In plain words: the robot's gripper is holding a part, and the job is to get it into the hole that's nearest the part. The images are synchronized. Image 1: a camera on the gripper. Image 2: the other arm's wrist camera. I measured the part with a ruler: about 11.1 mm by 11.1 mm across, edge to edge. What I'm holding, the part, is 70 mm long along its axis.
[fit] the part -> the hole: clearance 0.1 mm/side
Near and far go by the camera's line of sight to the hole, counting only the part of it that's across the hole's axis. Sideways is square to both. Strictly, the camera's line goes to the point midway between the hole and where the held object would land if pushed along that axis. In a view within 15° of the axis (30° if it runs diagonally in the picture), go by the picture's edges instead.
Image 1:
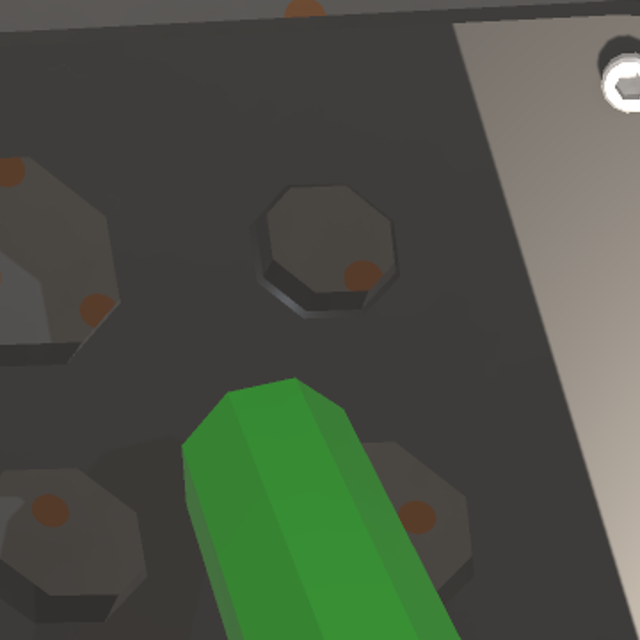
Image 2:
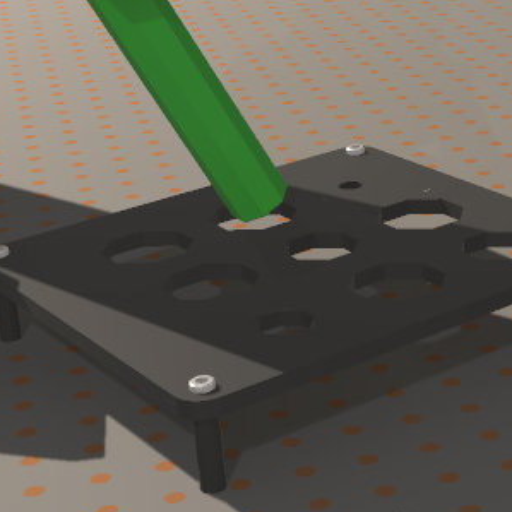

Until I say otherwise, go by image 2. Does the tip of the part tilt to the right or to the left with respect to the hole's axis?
right

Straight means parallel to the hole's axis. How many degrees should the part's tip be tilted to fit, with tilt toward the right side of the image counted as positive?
-24°

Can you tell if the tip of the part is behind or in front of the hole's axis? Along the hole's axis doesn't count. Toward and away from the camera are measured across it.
behind

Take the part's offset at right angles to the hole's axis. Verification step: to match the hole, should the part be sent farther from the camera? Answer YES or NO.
NO

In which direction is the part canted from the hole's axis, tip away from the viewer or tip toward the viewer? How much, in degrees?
12 degrees away

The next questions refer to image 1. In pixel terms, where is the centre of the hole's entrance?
[324, 251]

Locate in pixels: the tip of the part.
[264, 452]

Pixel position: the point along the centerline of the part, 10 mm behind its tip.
[298, 537]

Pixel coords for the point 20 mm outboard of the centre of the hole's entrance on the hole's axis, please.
[262, 379]

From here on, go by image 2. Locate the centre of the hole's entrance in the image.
[283, 320]

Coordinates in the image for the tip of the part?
[261, 202]

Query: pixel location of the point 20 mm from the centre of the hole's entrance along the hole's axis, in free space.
[275, 225]

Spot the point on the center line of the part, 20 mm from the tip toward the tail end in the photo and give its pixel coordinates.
[209, 123]

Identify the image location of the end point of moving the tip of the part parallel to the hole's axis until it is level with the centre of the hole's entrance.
[271, 317]

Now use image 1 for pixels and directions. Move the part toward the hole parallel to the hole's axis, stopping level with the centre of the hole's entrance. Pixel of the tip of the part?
[337, 286]

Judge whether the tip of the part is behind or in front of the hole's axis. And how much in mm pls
2.5 mm behind

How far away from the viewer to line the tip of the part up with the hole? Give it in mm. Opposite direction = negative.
-2.5
